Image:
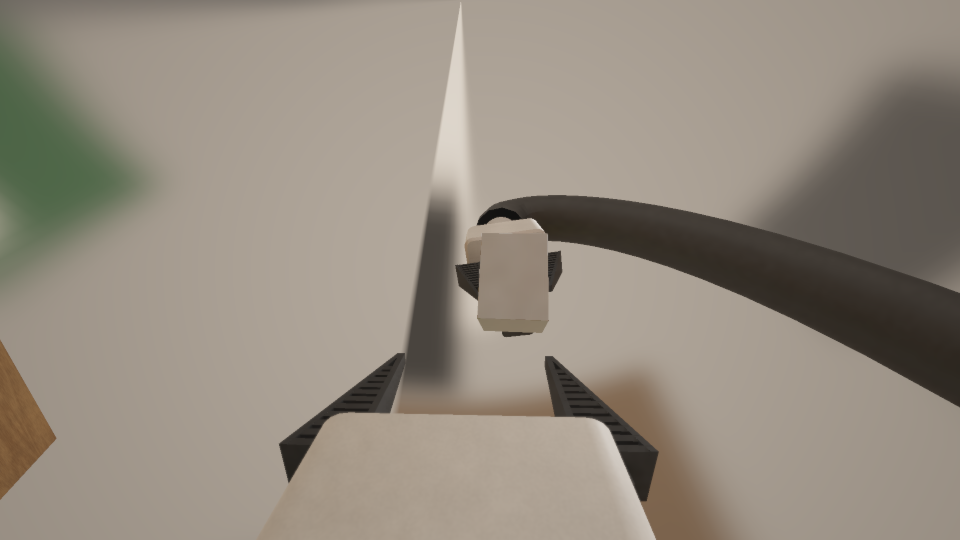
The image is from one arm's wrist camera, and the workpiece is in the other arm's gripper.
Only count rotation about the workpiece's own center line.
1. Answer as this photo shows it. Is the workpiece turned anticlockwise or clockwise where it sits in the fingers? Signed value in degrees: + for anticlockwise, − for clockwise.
-9

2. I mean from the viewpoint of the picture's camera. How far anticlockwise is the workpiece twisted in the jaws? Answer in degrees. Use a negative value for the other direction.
-9

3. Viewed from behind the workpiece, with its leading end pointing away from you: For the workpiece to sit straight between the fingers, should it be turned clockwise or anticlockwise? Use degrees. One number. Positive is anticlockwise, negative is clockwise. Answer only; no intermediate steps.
-9

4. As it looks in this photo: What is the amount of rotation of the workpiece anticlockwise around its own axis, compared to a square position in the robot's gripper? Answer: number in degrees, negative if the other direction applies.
-9
